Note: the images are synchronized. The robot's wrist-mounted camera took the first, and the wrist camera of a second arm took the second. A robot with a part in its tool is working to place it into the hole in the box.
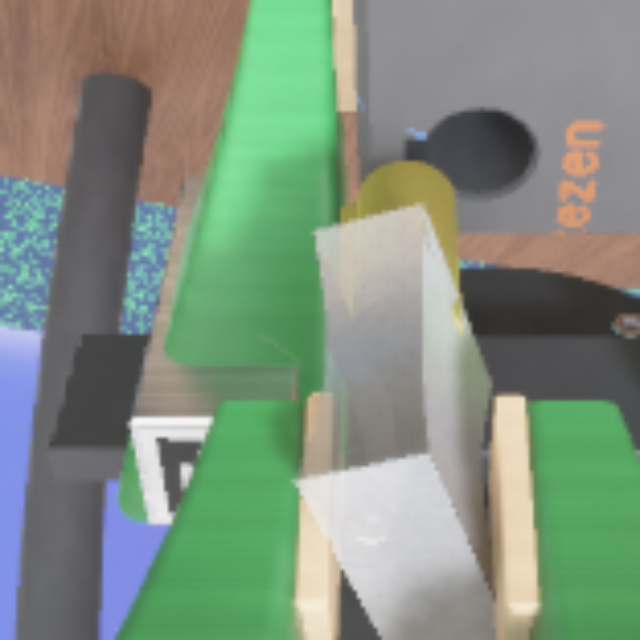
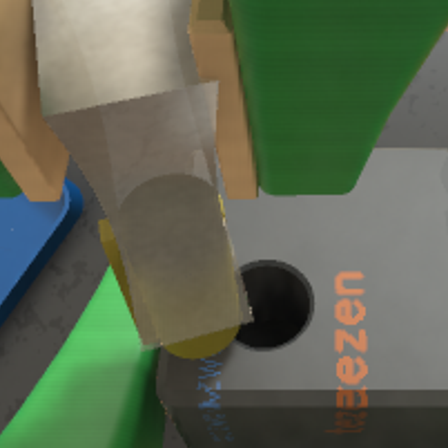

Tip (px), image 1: [406, 198]
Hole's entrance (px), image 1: [479, 156]
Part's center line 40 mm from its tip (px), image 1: [408, 542]
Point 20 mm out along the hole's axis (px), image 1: [488, 314]
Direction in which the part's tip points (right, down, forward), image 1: [0.03, -0.65, 0.76]
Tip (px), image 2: [199, 320]
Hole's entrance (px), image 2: [265, 303]
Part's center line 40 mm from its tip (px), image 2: [116, 9]
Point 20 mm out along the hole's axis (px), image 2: [250, 206]
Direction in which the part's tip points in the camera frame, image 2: [0.00, 0.65, 0.76]
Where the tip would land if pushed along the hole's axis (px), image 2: [202, 329]
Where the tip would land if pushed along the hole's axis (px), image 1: [406, 181]
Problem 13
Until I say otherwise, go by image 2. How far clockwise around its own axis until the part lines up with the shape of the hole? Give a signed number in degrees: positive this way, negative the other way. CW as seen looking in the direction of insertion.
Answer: +18
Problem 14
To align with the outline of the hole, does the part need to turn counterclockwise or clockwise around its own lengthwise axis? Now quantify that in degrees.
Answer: Clockwise, 18°
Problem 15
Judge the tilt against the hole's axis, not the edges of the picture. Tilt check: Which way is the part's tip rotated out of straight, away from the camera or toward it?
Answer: The tip is rotated 5° toward the camera.
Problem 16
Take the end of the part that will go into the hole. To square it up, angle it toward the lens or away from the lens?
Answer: Away from the lens
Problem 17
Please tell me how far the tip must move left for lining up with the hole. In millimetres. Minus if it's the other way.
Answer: -7.3
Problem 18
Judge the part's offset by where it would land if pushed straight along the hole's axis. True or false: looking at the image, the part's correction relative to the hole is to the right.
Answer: True
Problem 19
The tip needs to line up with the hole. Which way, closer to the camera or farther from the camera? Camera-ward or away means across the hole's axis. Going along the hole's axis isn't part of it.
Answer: Farther
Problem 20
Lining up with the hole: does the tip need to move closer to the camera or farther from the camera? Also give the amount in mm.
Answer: Farther, 1.0 mm
